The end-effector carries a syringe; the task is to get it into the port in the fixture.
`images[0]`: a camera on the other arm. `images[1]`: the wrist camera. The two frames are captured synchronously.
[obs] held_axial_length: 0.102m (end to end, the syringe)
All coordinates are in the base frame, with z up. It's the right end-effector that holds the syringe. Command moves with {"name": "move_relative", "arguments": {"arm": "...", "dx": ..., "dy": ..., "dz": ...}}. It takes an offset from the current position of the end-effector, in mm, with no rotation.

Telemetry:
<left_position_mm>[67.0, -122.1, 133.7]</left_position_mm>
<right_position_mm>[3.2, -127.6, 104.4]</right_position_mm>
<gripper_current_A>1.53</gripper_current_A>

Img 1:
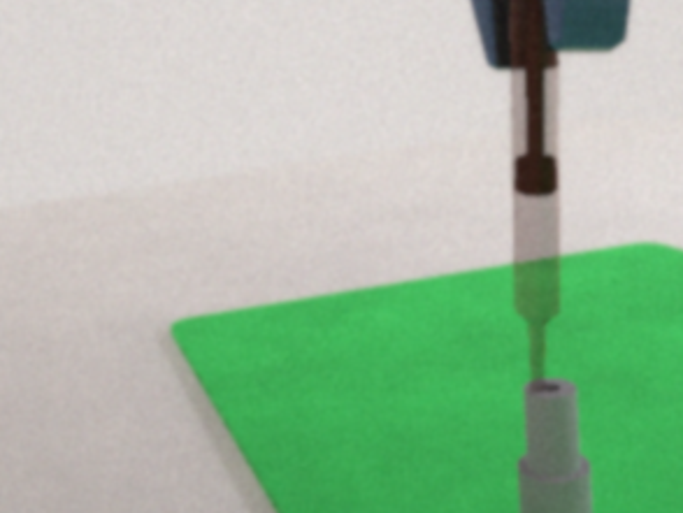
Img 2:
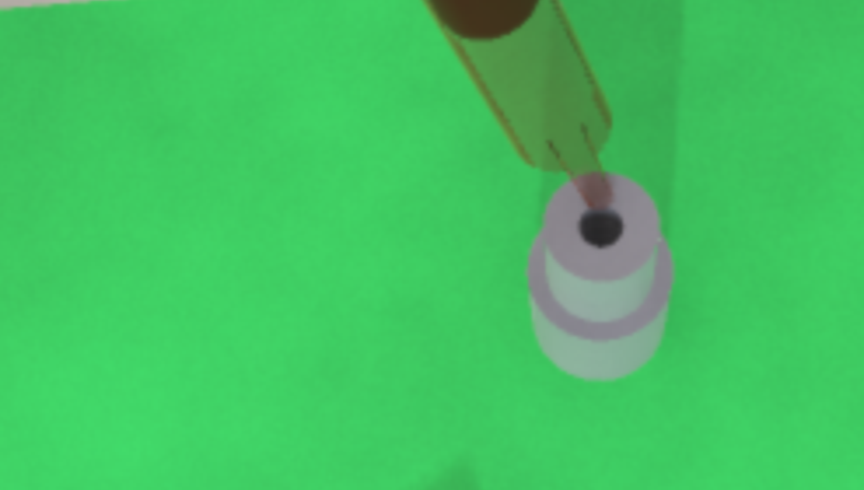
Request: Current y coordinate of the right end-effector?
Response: -127.6
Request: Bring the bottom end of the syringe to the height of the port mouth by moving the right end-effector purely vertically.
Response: {"name": "move_relative", "arguments": {"arm": "right", "dx": 0.0, "dy": 0.0, "dz": -0.4}}
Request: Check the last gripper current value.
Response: 1.53 A
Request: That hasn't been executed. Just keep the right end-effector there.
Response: {"name": "move_relative", "arguments": {"arm": "right", "dx": 0.0, "dy": 0.0, "dz": 0.0}}
